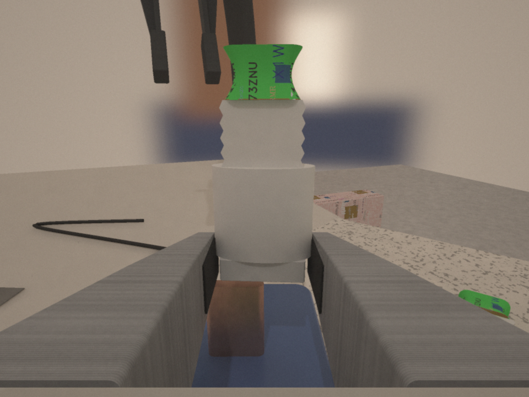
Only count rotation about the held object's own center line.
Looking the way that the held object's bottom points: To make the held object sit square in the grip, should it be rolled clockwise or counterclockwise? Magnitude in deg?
3° counterclockwise
